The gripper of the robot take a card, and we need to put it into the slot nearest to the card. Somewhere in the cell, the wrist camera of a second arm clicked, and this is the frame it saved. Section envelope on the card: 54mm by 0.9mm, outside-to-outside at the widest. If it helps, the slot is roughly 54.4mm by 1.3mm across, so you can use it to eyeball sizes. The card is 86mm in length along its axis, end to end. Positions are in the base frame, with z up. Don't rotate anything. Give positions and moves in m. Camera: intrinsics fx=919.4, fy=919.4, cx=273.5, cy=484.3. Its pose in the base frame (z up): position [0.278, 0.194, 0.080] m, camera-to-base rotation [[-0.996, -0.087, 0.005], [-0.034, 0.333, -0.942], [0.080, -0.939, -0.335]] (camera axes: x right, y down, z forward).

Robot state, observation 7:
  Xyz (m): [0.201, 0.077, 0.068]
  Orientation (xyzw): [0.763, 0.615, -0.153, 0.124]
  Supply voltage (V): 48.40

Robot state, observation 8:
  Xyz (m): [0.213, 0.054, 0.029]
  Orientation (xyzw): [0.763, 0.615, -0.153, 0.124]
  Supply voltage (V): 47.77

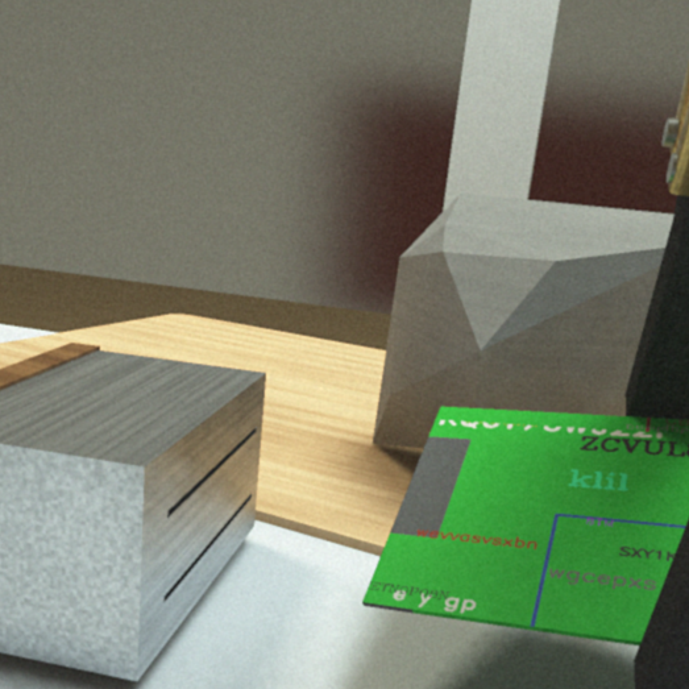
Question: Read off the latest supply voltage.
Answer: 47.77 V
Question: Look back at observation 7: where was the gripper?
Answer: [0.201, 0.077, 0.068]
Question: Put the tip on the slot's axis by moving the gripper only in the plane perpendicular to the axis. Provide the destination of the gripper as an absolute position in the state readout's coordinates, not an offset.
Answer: [0.213, 0.054, 0.029]
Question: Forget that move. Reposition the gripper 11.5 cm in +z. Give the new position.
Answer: [0.213, 0.054, 0.144]
